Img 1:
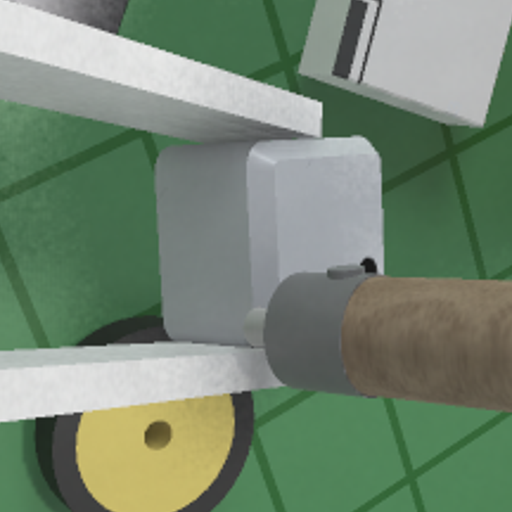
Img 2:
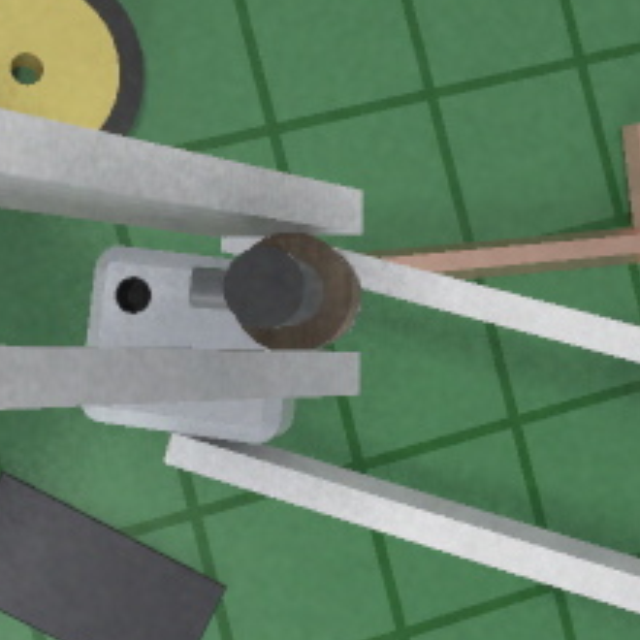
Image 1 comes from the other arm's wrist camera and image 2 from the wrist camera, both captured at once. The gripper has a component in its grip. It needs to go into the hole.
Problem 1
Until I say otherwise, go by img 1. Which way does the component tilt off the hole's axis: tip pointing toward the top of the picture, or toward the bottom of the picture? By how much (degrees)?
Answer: 0°

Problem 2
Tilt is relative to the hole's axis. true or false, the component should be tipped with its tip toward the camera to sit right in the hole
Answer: true

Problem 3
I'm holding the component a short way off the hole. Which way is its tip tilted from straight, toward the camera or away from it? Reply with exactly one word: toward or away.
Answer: away

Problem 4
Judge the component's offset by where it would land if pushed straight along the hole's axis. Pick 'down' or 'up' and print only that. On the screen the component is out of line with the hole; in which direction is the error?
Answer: down

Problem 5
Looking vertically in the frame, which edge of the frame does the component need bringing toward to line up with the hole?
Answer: The top edge

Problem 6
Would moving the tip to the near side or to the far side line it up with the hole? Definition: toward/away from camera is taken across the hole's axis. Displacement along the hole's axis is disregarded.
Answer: Far side
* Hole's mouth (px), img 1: (368, 276)
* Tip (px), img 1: (255, 327)
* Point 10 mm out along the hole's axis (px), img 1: (437, 279)
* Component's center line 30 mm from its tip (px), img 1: (496, 345)
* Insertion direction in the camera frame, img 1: [-0.78, -0.04, 0.62]
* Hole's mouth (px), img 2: (133, 295)
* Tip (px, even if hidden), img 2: (315, 297)
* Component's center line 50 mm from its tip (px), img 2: (287, 291)
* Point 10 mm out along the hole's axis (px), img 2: (114, 292)
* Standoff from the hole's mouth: 0 mm
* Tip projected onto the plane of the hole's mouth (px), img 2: (315, 297)
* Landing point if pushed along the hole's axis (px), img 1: (253, 326)

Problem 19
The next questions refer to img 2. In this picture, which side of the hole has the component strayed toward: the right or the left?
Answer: It has strayed toward the right.
